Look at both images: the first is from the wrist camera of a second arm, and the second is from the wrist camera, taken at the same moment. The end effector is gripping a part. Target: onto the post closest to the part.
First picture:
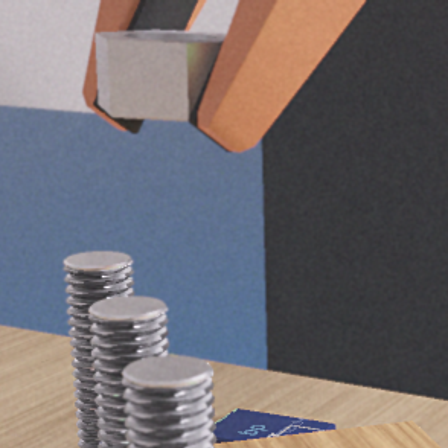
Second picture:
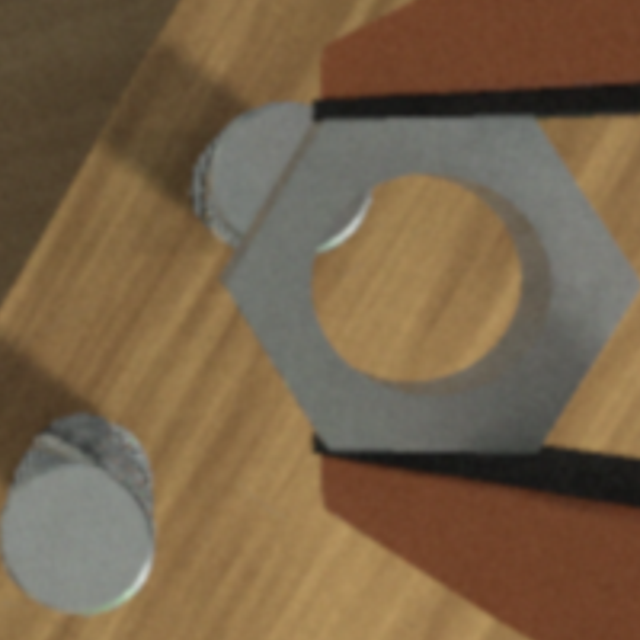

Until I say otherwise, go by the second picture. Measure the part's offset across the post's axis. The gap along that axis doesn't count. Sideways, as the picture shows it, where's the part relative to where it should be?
Too far right
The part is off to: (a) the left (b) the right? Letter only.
b
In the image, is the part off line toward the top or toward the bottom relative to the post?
Toward the bottom
